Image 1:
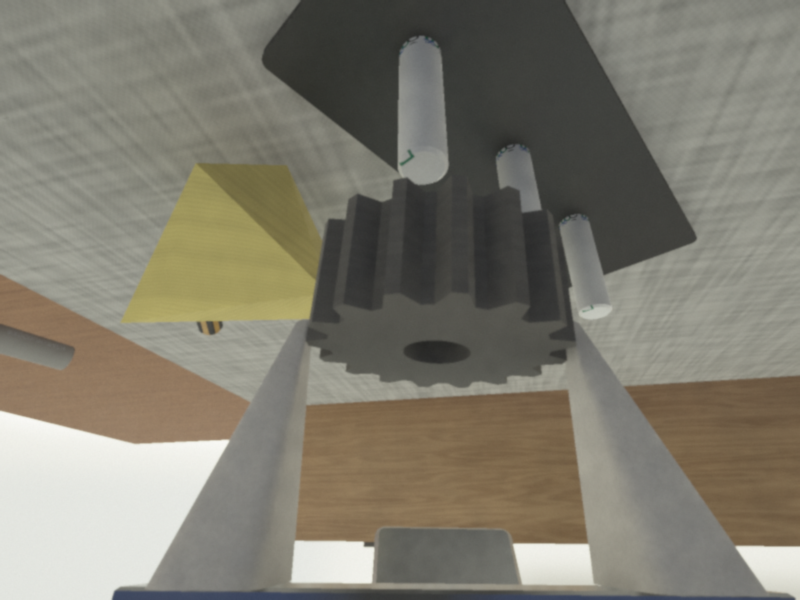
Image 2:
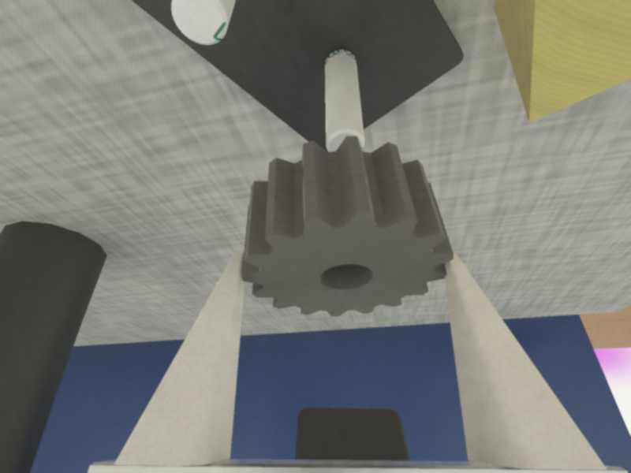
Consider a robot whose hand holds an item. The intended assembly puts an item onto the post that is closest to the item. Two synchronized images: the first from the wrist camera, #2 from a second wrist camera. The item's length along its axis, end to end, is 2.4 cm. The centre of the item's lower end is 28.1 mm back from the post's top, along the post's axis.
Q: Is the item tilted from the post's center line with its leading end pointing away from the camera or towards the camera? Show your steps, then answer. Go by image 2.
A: If it were straight, the item would be seen about 53° from end-on
It's seen about 51° from end-on
Its back end leans 53 - 51 = 2° towards the camera, so its leading end points away from the camera
Final answer: away
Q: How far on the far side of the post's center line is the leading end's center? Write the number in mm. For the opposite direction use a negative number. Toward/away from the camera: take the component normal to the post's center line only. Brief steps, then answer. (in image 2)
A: Image 2: leading end at (338, 208), post at (345, 146)
Image 1: leading end at (438, 257), post at (423, 168)
Let g be the gap along the axis, d the offset away from image 2's camera, and s the offset to the right in image 2
s ≈ -3.0 mm
In image 2 it looks 18.3 mm out along the axis: 0.68 g + 0.73 d + 0.01 s = 18.3
In image 1 it looks 20.1 mm out along the axis: 0.69 g - 0.72 d + 0.02 s = 20.1
Solving: g = 28.1 mm, d = -1.1 mm
Final answer: -1.1
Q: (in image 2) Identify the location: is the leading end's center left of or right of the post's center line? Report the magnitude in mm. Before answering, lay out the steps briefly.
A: Leading end at (338, 208), post at (345, 146)
Gap along the axis ≈ 28.1 mm
Pushed straight on, it lands at (336, 144)
Its miss has a component of 8.7 px left
Scale that way ≈ 2.85 px/mm
Offset = 8.7 / 2.85 = 3.1 mm
Final answer: 3.1 mm left
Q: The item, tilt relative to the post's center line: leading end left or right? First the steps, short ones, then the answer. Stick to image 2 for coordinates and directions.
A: Leading end at (338, 208)
20 mm back along its center line: (345, 265)
If it were straight, that would be at (341, 267)
The difference has a component of 3.9 px right
At about 3.68 px/mm, that's 3.9 / 3.68 = 1.1 mm
Its back end leans asin(1.1 / 20) = 3° that way, so its leading end points left
Final answer: left
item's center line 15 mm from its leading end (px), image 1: (437, 315)
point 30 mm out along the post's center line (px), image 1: (425, 262)
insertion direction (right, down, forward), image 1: [0.01, -0.87, 0.49]
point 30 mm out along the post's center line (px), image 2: (349, 215)
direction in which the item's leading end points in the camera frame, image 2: [-0.04, -0.82, 0.57]
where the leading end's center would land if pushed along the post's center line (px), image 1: (434, 170)
